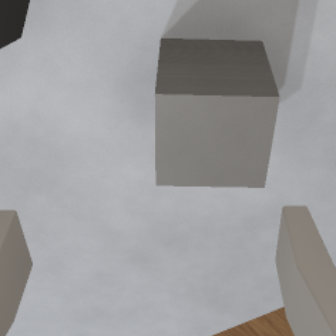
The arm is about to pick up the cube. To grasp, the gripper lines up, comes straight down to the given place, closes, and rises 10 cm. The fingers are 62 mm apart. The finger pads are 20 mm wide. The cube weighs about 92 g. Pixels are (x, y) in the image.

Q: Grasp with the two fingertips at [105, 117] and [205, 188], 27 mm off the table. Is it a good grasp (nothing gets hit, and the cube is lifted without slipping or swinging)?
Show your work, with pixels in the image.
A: Way in: clear.
The fingers overlap it by 19 mm from their tips.
They only catch its edge, so the first finger pushes it aside.
Answer: No
